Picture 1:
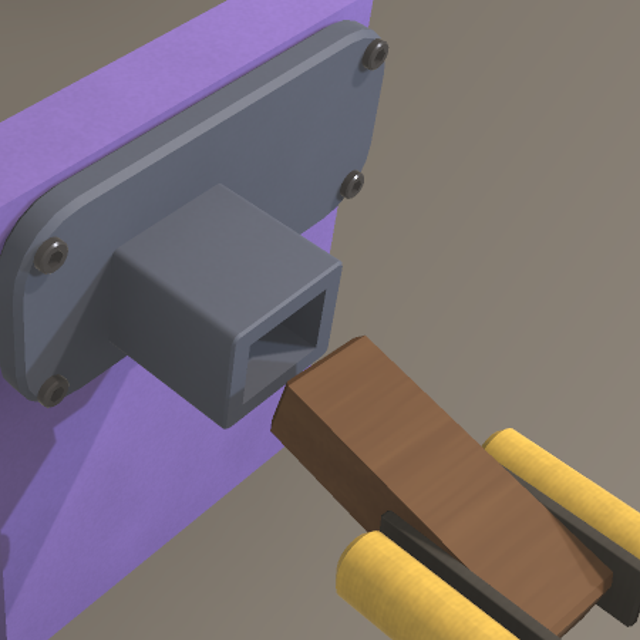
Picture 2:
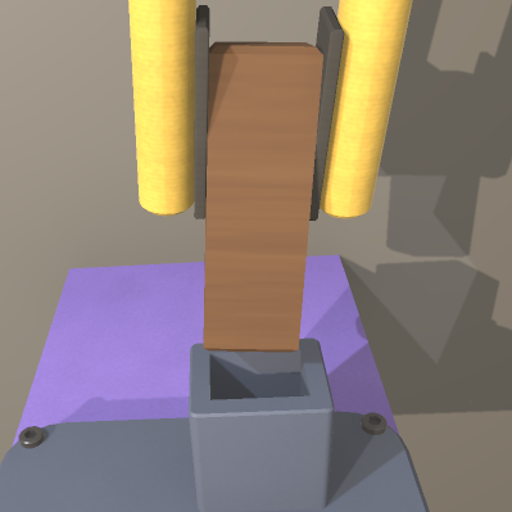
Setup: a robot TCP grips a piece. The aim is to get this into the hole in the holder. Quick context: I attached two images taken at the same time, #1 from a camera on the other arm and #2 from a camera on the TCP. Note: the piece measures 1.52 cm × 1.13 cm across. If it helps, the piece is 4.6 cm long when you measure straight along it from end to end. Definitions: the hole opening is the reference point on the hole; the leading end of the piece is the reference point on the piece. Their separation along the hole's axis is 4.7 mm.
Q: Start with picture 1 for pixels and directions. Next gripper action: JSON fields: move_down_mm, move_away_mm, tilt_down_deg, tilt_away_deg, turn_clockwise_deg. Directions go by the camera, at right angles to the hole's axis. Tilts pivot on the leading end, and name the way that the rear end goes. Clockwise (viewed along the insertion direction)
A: {"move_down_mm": -1.3, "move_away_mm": -3.6, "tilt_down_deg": -9, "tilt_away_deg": -5, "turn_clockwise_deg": 0}
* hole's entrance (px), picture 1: (284, 346)
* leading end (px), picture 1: (312, 378)
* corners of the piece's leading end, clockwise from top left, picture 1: (286, 381), (353, 337), (337, 375), (272, 419)
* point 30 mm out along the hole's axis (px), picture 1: (460, 471)
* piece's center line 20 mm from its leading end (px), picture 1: (415, 480)
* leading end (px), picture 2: (248, 338)
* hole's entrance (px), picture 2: (257, 373)
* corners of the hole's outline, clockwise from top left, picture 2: (209, 353), (301, 349), (310, 395), (210, 400)
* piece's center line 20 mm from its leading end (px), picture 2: (254, 224)
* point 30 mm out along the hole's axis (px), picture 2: (254, 212)
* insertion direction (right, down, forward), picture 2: [0.07, 0.83, 0.55]
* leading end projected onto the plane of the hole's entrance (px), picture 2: (249, 360)
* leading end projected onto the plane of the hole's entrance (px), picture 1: (287, 360)

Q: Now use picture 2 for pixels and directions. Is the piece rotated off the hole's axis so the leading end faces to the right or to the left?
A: left
